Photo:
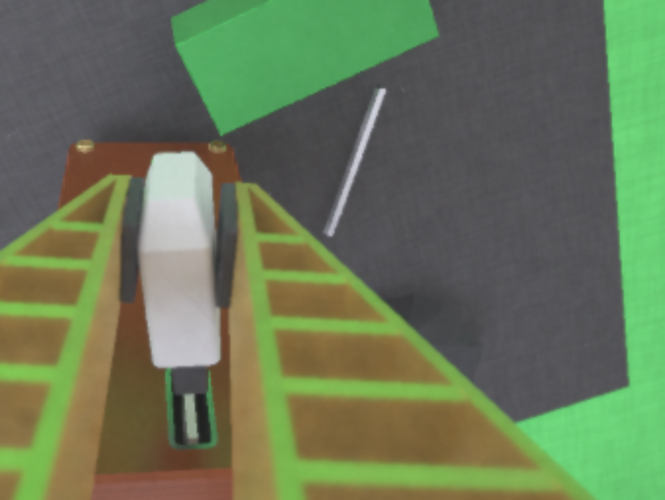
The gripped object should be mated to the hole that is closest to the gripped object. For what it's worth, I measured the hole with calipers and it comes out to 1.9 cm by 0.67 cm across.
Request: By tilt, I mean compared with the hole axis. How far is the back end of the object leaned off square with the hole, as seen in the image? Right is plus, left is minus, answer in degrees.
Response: -6°
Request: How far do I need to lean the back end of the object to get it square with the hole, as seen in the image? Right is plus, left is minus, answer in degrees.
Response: 6°
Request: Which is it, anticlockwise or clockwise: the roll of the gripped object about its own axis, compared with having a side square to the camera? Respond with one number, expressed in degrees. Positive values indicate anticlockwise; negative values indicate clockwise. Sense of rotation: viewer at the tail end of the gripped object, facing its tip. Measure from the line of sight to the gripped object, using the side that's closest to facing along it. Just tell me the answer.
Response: -5
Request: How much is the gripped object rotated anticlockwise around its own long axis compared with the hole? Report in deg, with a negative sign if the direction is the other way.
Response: -5
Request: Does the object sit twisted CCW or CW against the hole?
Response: It sits twisted 5° CW.
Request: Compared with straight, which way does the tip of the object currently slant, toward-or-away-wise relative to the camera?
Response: Away from the camera
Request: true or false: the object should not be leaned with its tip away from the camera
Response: true
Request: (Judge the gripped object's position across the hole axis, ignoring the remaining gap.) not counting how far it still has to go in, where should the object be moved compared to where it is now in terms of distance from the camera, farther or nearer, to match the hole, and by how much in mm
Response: nearer, 1.9 mm
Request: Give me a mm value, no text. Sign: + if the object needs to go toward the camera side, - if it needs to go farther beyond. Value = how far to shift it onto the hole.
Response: 1.9
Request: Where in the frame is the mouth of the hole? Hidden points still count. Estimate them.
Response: [190, 404]
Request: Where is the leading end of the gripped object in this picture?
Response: [191, 357]
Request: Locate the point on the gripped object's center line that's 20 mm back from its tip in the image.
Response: [183, 271]
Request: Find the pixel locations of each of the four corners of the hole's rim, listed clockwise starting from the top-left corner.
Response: [170, 369], [203, 368], [212, 443], [174, 445]
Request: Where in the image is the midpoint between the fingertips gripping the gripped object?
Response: [180, 216]
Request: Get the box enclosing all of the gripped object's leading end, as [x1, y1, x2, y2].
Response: [173, 322, 208, 396]
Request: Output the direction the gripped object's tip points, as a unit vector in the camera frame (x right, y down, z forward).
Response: [0.05, 0.86, 0.51]
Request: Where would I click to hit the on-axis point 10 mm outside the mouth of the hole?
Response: [192, 364]
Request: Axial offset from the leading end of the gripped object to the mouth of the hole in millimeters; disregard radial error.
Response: 10.0 mm
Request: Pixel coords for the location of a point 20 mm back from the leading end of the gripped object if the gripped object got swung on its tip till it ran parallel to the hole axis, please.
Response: [196, 268]
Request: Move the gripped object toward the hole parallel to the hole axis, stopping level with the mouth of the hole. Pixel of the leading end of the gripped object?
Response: [190, 397]
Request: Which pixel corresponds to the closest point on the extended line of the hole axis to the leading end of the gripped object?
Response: [192, 364]
